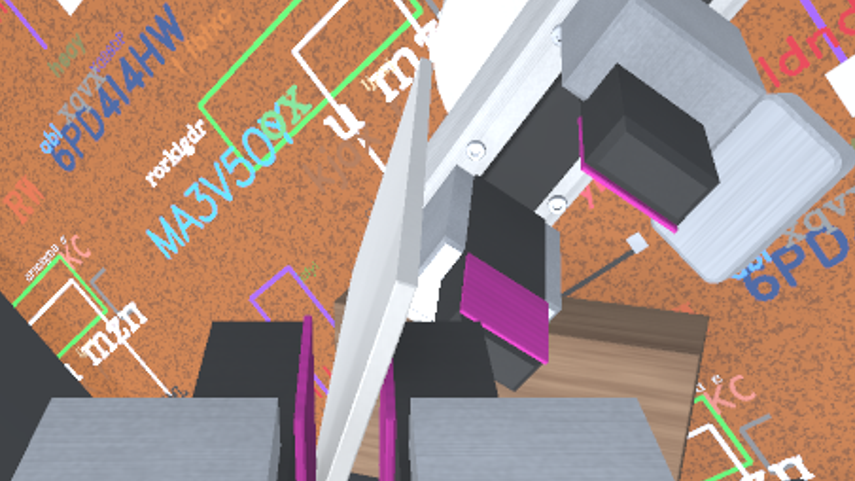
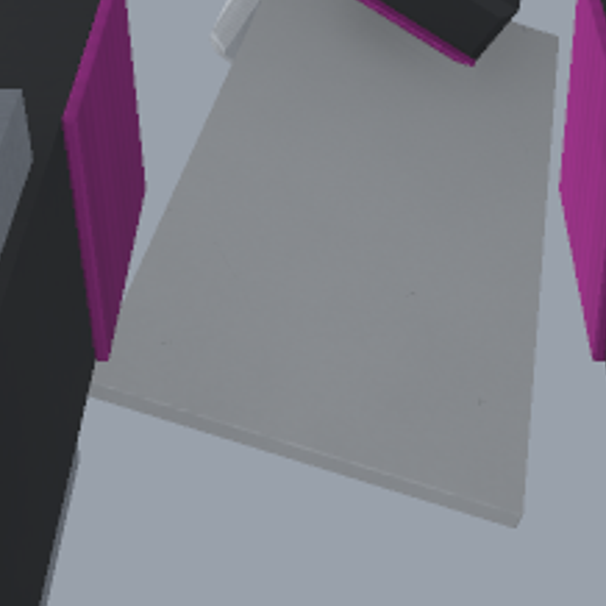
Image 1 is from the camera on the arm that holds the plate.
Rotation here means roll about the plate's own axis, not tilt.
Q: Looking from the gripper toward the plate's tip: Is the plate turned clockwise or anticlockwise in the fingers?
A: clockwise

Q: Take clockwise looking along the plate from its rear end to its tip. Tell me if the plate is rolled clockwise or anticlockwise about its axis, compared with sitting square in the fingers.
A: clockwise

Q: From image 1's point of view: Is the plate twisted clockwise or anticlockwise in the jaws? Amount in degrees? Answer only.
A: clockwise, 16 degrees
